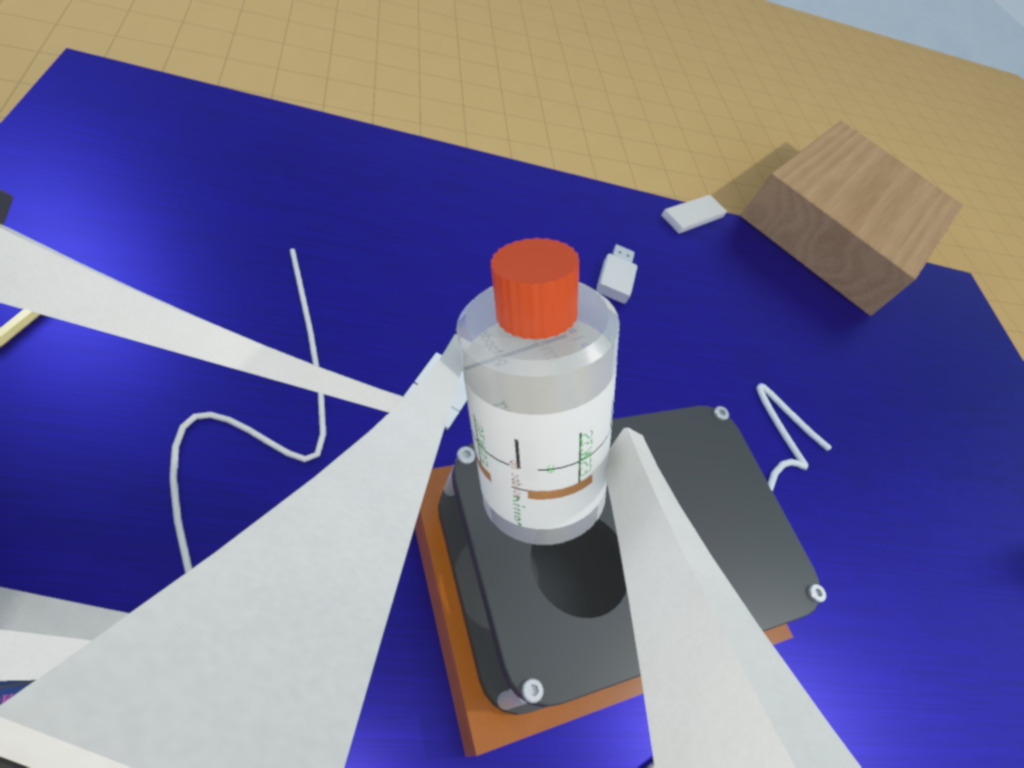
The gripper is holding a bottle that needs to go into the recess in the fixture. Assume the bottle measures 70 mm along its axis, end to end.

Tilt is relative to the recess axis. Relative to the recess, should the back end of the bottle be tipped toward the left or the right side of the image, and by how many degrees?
Toward the right side, 18 degrees

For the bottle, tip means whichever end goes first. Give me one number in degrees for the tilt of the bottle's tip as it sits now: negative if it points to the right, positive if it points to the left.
-18°

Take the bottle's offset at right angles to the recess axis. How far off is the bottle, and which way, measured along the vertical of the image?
5.3 mm toward the top

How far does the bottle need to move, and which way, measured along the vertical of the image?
5.3 mm toward the bottom

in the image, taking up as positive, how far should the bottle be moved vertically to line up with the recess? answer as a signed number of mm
-5.3 mm

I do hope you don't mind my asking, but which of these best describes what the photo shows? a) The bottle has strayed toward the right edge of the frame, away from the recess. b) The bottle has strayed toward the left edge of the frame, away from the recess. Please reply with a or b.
b

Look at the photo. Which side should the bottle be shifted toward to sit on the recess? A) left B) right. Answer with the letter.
B

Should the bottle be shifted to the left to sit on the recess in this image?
No

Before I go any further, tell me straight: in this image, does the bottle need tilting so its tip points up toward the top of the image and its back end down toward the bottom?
Yes

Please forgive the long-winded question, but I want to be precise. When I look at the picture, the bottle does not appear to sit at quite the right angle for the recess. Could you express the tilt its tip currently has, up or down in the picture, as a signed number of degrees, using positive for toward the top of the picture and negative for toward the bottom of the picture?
-14°
